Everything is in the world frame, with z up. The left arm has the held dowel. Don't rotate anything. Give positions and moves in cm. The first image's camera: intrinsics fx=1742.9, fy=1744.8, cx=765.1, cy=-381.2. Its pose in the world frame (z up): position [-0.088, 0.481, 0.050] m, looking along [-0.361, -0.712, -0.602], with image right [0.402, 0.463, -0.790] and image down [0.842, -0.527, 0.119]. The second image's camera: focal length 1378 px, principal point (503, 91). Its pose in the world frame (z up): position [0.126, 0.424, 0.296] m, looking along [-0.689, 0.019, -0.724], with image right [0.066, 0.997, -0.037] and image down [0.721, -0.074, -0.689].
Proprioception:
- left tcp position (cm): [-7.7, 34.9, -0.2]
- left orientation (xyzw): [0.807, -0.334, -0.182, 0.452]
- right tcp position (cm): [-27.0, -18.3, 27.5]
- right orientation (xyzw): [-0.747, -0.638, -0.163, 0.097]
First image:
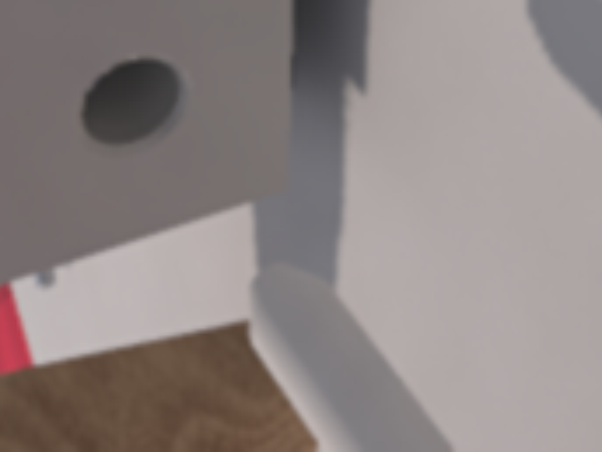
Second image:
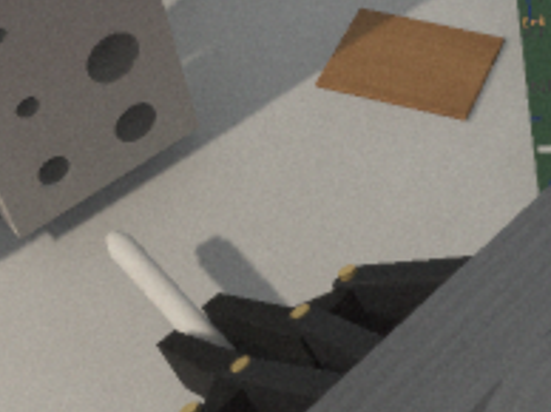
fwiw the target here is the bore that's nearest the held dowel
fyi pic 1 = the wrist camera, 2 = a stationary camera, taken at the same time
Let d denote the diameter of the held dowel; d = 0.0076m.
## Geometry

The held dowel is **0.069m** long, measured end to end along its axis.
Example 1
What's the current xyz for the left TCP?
[-7.7, 34.9, -0.2]

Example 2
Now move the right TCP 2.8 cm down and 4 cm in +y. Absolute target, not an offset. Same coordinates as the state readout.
[-27.0, -14.3, 24.7]

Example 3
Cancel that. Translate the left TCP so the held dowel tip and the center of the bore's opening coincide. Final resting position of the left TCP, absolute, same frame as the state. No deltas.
[-10.1, 33.0, 0.0]
